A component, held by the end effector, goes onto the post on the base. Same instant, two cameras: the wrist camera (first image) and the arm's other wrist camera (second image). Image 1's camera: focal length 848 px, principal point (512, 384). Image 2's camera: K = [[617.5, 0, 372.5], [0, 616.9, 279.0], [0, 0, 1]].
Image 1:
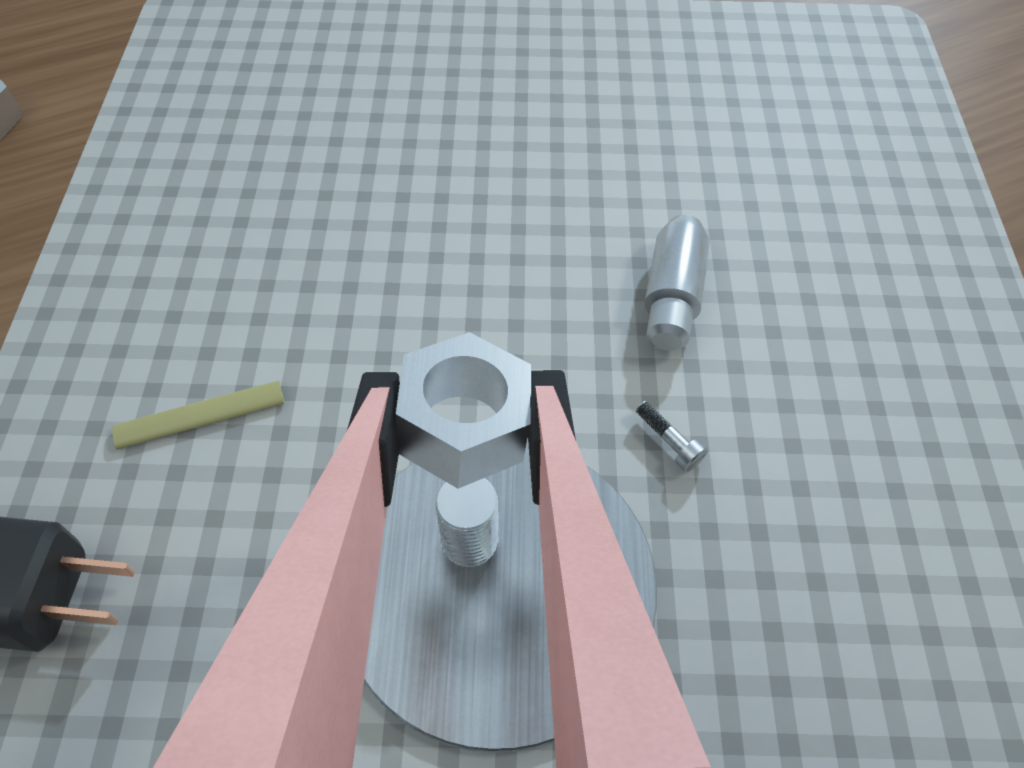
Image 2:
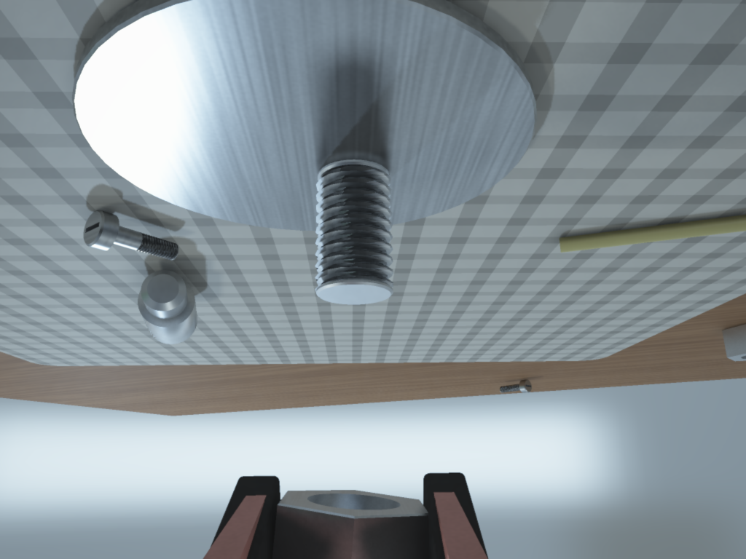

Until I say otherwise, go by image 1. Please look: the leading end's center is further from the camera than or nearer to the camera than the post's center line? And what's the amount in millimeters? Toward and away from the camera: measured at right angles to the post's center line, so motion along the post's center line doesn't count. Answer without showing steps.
1 mm nearer

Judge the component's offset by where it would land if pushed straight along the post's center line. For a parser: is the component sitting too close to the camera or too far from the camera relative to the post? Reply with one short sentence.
It is too close to the camera.

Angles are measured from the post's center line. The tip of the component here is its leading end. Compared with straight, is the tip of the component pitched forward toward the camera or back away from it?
The tip is pitched forward toward the camera.

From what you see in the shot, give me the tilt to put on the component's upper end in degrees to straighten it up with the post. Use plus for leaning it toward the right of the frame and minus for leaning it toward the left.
-5°
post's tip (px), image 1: (466, 500)
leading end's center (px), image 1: (462, 428)
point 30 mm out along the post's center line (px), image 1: (462, 443)
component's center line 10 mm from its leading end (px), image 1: (464, 399)
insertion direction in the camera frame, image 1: [-0.01, 0.53, 0.85]
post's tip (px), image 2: (354, 295)
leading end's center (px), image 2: (354, 501)
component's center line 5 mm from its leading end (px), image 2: (351, 530)
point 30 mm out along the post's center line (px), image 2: (355, 450)
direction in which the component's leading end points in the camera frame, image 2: [0.07, -0.98, 0.19]
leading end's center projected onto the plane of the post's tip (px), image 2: (352, 293)
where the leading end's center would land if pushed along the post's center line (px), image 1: (467, 505)

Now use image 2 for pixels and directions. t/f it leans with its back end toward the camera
false

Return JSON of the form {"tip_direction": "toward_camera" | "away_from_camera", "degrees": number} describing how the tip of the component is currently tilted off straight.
{"tip_direction": "toward_camera", "degrees": 6}

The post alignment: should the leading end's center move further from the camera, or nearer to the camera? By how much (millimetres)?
1 mm further

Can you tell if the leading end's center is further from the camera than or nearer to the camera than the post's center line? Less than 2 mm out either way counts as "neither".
neither
